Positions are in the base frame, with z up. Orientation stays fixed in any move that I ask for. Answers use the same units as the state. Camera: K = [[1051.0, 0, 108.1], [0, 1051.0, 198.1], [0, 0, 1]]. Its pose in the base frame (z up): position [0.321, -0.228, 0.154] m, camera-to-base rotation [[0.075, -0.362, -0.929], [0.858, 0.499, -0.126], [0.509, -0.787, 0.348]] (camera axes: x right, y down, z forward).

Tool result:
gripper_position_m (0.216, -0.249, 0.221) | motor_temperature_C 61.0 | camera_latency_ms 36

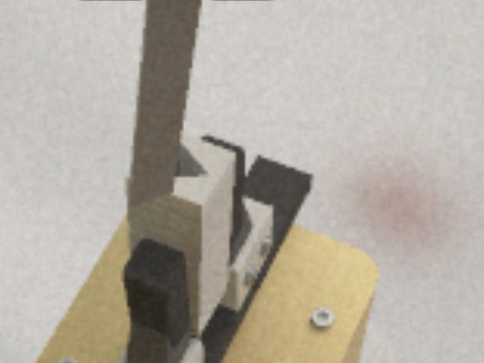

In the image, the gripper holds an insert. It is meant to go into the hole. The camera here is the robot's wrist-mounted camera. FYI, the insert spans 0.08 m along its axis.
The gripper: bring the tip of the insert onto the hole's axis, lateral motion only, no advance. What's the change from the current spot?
(-0.003, -0.001, 0.014)
